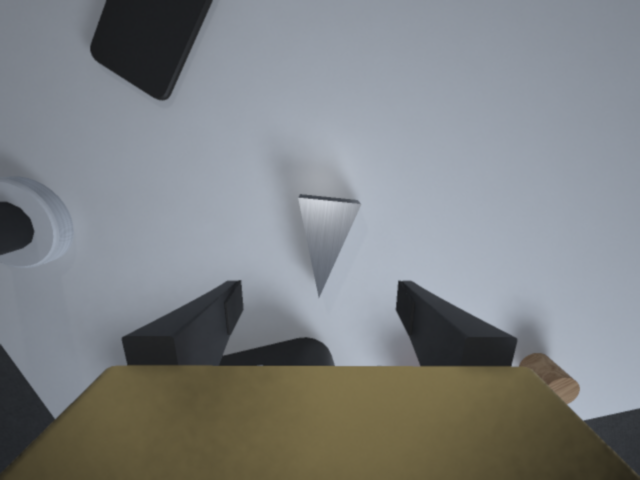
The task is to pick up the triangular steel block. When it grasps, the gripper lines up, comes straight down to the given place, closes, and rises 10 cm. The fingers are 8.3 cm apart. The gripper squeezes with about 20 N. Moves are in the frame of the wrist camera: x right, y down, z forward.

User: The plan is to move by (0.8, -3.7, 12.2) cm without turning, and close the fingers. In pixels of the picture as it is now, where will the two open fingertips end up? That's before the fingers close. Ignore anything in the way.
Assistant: (285, 232) and (370, 233)

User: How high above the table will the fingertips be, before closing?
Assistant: 1.8 cm

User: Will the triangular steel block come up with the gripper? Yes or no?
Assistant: Yes

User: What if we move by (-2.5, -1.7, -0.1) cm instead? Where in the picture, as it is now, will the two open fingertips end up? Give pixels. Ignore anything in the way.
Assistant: (195, 264) and (350, 264)

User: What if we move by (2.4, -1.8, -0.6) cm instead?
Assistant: (285, 262) and (445, 263)

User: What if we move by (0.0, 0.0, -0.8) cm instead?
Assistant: (238, 297) and (400, 298)

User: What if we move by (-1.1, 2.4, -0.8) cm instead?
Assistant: (217, 344) and (379, 344)

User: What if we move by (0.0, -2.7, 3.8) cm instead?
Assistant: (258, 243) and (381, 243)

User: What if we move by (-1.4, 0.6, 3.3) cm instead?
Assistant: (234, 293) and (361, 294)

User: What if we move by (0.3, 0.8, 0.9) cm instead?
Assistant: (252, 305) and (398, 305)

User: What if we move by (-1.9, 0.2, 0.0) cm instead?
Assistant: (207, 298) and (360, 298)
